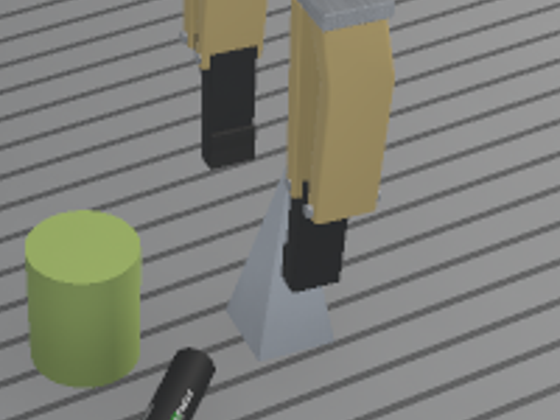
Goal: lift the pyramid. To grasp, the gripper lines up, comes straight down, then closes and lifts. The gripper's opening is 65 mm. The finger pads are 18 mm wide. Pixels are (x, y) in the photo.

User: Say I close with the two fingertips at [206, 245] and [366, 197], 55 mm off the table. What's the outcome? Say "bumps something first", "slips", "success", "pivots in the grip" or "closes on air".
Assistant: success
